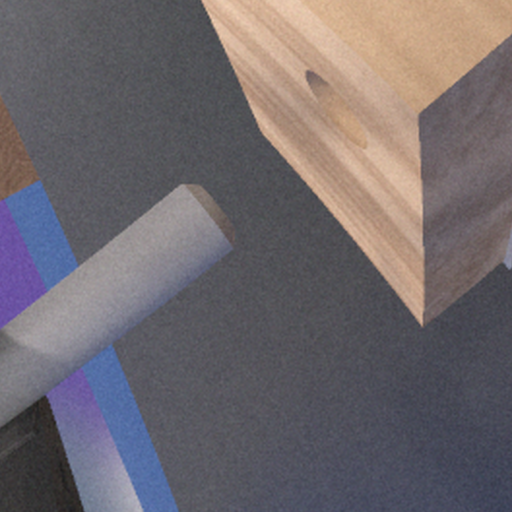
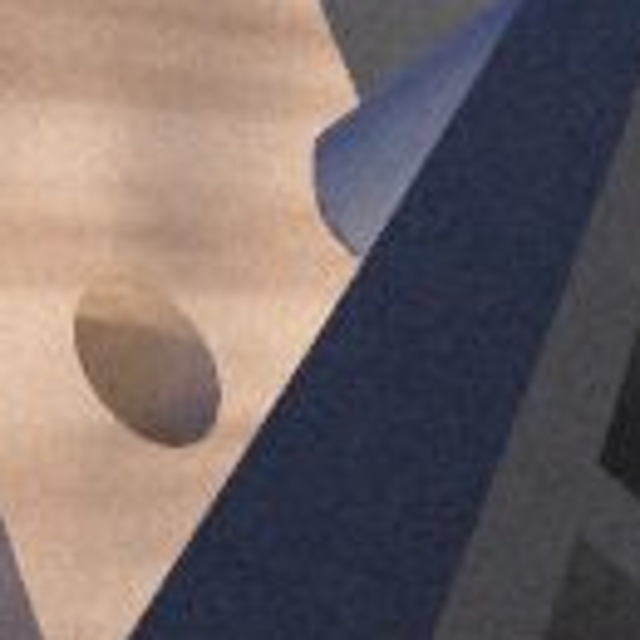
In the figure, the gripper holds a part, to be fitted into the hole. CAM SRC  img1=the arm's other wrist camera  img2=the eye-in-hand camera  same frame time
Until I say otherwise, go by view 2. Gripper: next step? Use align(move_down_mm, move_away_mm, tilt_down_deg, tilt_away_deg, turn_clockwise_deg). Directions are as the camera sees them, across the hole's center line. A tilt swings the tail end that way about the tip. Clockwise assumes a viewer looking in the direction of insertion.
align(0.4, 0.0, 1, 0, 0)
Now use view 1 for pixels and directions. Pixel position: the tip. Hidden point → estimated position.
(218, 207)
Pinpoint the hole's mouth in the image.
(336, 109)
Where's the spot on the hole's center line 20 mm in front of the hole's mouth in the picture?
(224, 200)
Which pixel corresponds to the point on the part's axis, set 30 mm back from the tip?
(46, 343)
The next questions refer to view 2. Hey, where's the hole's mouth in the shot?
(148, 361)
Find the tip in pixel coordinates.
(357, 212)
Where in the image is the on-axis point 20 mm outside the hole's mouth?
(347, 227)
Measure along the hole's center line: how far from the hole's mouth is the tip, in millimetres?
21.3 mm
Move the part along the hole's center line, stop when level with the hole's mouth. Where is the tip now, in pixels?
(145, 356)
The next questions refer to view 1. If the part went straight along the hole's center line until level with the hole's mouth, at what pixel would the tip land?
(337, 111)
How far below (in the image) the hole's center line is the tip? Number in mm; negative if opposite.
0.3
